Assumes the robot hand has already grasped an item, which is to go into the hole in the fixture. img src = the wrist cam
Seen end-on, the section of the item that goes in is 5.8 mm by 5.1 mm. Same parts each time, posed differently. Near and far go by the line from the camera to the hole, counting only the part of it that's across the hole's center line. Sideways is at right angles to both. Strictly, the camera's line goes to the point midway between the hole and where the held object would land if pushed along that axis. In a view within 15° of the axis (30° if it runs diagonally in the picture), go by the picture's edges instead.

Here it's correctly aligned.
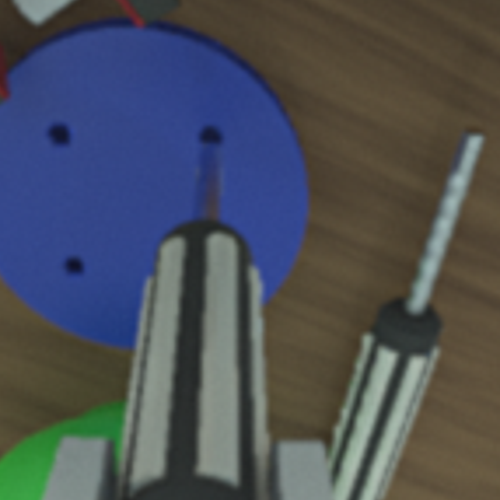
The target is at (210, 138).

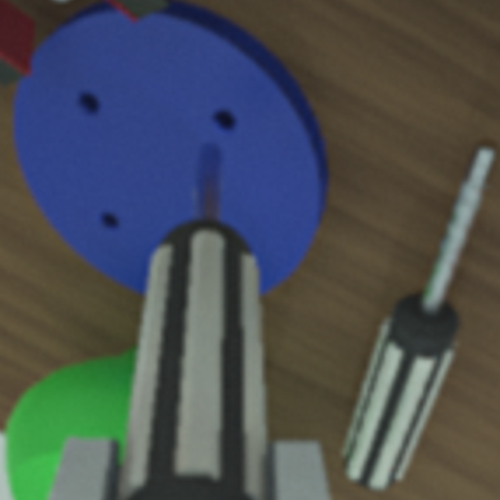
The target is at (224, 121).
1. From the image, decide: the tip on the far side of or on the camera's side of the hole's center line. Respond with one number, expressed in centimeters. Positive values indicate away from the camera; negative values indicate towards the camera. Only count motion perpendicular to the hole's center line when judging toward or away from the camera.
-0.11

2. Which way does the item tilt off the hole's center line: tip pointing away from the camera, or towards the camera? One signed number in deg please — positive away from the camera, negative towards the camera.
+18
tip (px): (209, 152)
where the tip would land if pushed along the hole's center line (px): (229, 120)

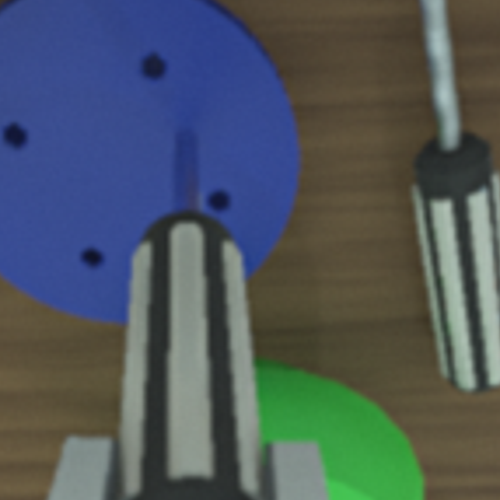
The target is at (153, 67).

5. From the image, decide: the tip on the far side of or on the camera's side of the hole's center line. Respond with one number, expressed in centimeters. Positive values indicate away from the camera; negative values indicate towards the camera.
+1.44

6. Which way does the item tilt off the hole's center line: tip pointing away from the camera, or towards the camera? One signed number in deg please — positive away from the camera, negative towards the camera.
0
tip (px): (185, 138)
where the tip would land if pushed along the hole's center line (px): (185, 130)

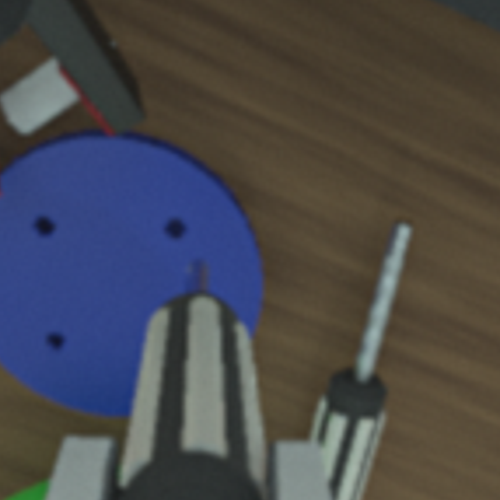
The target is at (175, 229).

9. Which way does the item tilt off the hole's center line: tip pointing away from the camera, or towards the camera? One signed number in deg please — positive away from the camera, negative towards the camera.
+8
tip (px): (198, 268)
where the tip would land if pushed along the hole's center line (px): (200, 229)

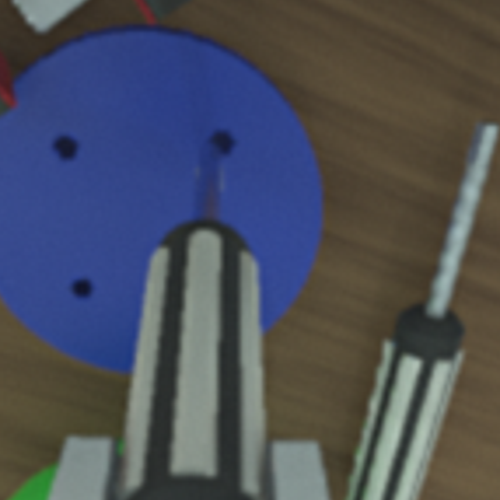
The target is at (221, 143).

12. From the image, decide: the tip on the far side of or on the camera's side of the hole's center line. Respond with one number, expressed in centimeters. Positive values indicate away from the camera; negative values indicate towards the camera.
+0.09

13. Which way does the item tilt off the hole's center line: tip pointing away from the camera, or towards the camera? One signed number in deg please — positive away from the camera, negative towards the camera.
-5
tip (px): (209, 152)
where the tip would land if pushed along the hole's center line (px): (209, 149)

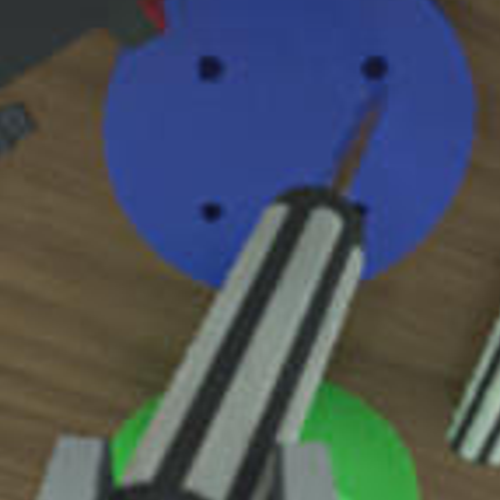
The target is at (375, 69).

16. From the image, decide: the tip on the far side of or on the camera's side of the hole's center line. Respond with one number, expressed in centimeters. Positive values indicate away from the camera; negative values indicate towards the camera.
+0.14
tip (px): (378, 92)
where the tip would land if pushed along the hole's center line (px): (374, 76)

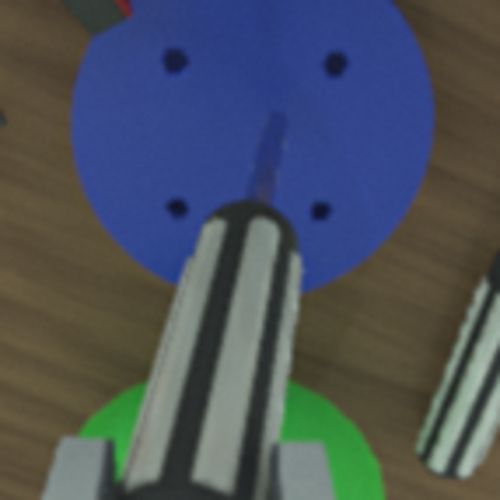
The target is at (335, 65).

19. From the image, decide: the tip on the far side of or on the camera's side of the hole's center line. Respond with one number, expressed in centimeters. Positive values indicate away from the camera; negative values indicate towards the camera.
+0.59

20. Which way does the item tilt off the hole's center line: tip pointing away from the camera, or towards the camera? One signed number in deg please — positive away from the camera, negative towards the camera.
-2
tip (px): (276, 120)
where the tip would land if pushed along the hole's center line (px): (275, 107)

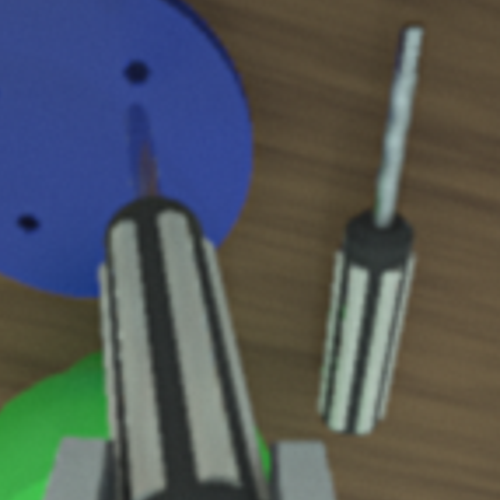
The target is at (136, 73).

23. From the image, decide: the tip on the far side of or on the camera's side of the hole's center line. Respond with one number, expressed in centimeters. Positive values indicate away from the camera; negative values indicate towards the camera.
+0.39

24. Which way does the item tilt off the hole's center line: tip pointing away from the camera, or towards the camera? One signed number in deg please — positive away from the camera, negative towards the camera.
+3
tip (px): (136, 113)
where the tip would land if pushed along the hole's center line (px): (139, 90)
